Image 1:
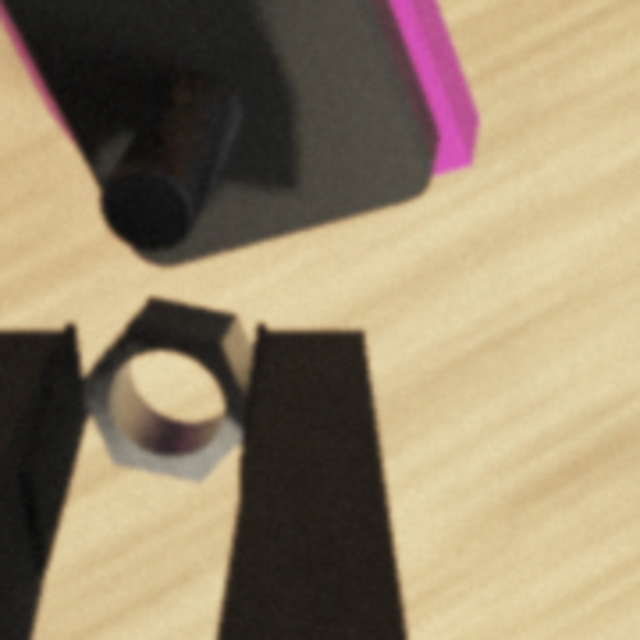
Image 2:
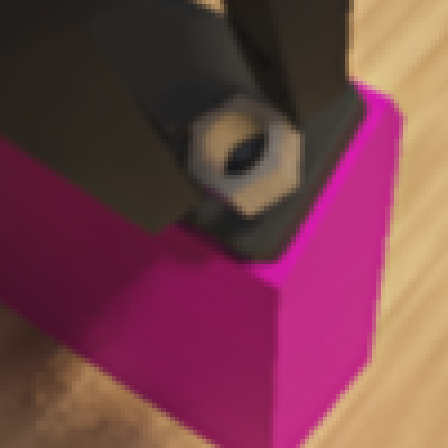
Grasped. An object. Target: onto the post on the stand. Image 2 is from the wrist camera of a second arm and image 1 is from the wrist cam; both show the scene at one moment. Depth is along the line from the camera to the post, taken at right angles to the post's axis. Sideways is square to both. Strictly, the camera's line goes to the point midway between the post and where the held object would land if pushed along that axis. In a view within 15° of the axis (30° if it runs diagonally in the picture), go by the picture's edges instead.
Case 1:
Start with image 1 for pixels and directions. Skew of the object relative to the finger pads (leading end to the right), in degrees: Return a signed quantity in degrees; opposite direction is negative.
6
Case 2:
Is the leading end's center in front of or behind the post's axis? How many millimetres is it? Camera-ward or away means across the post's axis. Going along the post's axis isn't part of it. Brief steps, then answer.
Image 1: leading end at (185, 371), post at (145, 212)
Image 2: leading end at (254, 166), post at (185, 105)
Let g be the gap along the axis, d the offset away from image 1's camera, and s the offset to the right in image 1
s ≈ 6.3 mm
In image 1 it looks 7.7 mm out along the axis: 0.54 g + 0.84 d - 0.05 s = 7.7
In image 2 it looks -9.2 mm out along the axis: 0.46 g - 0.74 d - 0.5 s = -9.2
Solving: g = 1.1 mm, d = 8.8 mm
Answer: Behind, 8.8 mm
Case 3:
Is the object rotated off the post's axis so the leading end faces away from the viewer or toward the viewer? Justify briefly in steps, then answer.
If it were straight, the object would be seen about 37° from end-on
It's seen about 28° from end-on
Its rear end leans 37 - 28 = 9° toward the viewer, so its leading end points away from the viewer
Answer: Away
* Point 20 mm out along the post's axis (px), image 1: (42, 404)
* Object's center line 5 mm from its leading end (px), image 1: (167, 405)
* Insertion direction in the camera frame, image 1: [0.10, -0.57, 0.82]
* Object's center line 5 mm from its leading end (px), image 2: (235, 145)
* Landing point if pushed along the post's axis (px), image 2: (257, 168)
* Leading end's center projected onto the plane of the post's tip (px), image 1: (189, 363)
